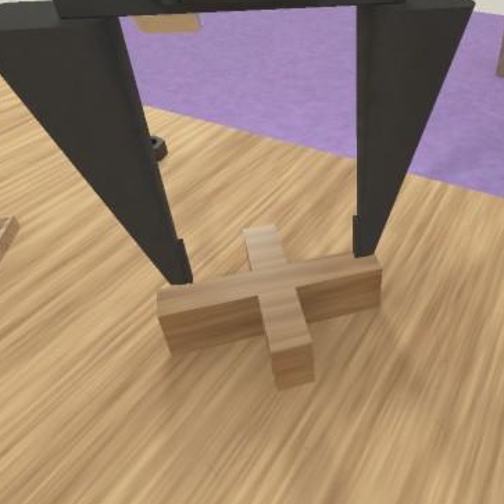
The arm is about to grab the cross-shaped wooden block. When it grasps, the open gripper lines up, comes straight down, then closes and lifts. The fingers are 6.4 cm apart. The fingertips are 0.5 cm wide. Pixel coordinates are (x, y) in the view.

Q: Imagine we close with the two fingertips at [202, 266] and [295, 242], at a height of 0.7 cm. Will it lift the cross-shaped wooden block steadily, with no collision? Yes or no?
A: No
